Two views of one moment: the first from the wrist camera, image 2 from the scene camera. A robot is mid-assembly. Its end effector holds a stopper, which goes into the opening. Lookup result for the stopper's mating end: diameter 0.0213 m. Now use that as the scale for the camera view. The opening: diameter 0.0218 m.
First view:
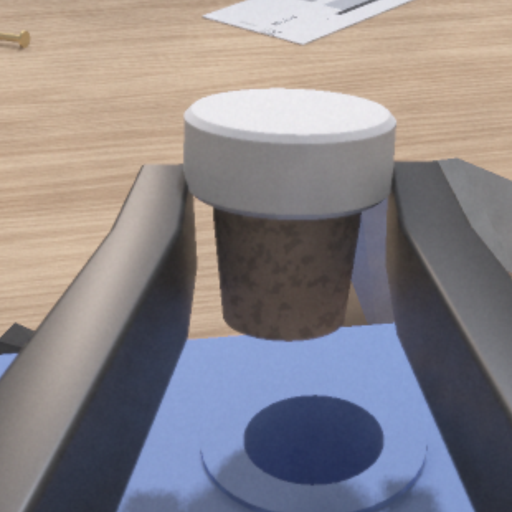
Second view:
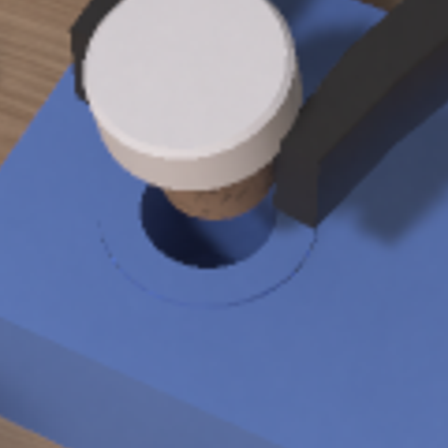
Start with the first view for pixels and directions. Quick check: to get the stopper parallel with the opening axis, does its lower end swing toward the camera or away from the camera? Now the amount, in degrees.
10 degrees away

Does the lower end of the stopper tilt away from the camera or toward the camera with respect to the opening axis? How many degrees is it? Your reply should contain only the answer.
10 degrees toward

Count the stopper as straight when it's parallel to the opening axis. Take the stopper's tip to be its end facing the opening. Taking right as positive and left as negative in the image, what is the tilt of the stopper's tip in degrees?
-2°

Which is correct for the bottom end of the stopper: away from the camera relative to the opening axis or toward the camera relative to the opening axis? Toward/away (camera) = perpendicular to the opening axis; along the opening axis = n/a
Away

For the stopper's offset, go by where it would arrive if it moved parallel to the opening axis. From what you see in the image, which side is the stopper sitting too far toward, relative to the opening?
The left

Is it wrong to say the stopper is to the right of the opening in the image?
Yes
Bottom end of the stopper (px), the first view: (283, 316)
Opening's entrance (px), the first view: (313, 437)
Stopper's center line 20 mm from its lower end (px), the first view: (287, 187)
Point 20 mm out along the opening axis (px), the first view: (313, 329)
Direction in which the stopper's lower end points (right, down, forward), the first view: [-0.03, 0.95, 0.31]
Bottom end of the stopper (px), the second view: (218, 165)
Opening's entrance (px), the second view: (208, 209)
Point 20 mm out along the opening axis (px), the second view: (207, 136)
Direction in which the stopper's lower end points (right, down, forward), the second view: [0.16, 0.54, 0.83]
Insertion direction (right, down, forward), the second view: [0.03, 0.64, 0.77]
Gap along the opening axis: 20.1 mm
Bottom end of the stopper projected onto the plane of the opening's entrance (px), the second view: (219, 237)
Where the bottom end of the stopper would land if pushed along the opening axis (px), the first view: (285, 424)
